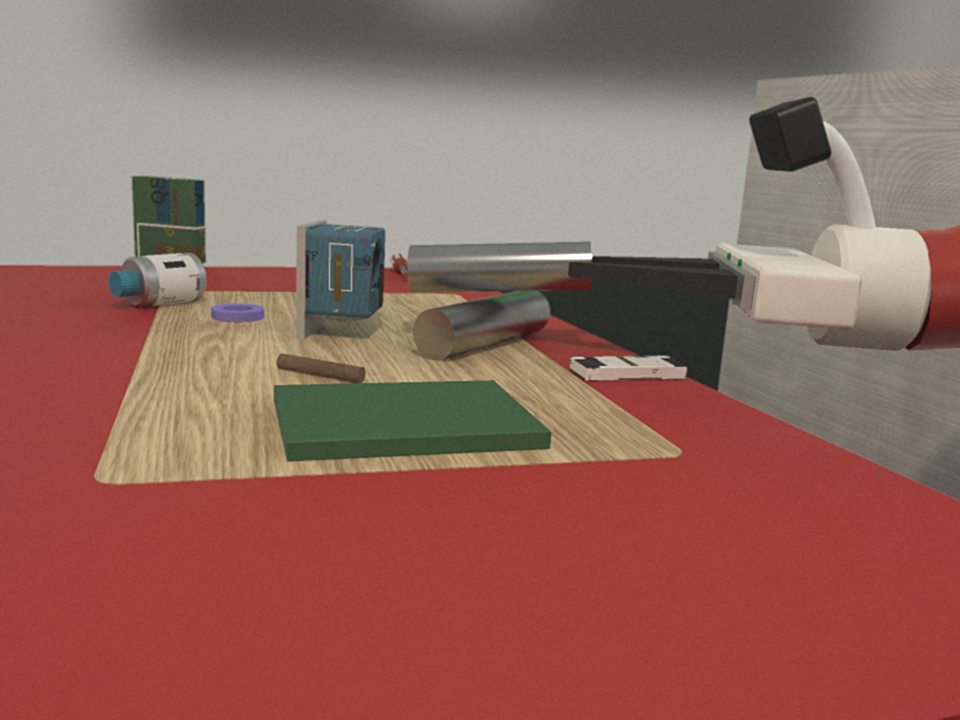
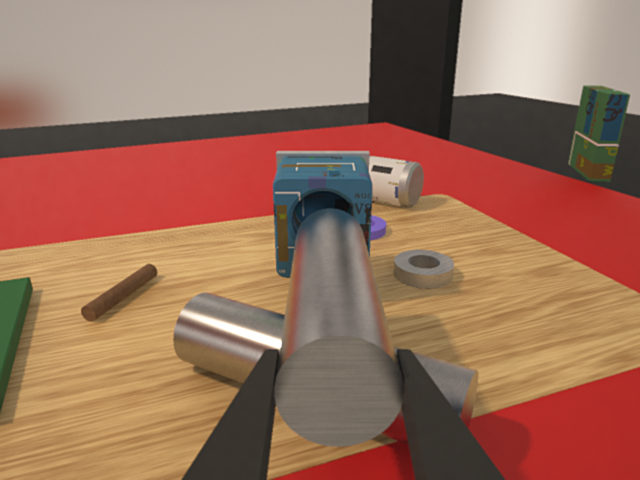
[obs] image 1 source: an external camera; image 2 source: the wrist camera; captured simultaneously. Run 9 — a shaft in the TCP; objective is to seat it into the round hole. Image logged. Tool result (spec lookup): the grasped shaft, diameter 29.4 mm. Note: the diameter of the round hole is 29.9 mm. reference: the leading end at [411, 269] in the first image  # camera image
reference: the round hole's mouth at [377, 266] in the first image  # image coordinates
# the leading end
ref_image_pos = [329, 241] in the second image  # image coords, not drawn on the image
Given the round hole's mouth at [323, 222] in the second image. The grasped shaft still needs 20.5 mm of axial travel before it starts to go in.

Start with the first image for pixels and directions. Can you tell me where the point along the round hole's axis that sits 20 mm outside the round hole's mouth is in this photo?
[409, 268]
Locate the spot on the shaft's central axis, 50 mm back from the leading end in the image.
[492, 267]
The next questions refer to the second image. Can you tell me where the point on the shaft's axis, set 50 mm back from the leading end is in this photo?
[332, 287]
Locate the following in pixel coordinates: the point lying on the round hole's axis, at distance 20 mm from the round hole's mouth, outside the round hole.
[323, 239]
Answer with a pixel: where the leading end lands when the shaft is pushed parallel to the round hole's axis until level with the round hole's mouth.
[329, 224]
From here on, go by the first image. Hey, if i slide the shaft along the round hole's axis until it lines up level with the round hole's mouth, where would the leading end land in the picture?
[378, 266]
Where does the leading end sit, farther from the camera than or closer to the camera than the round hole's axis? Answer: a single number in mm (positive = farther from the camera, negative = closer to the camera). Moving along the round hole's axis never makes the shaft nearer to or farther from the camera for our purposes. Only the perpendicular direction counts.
3.0
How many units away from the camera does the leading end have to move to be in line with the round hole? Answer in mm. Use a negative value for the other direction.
-3.0
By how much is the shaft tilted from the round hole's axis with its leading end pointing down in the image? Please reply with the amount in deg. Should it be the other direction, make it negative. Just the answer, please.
5
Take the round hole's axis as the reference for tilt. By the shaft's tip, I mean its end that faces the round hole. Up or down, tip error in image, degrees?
Down 5°
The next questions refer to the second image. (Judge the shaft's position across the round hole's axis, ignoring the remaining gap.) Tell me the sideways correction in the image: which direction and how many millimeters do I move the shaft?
Left, 2.9 mm
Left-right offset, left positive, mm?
-2.9 mm
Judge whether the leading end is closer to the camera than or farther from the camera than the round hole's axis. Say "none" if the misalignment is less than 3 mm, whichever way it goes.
none
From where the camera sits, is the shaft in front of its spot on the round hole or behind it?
behind
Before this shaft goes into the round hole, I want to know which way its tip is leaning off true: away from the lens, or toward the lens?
Away from the lens
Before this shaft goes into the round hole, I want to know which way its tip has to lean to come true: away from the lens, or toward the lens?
Toward the lens
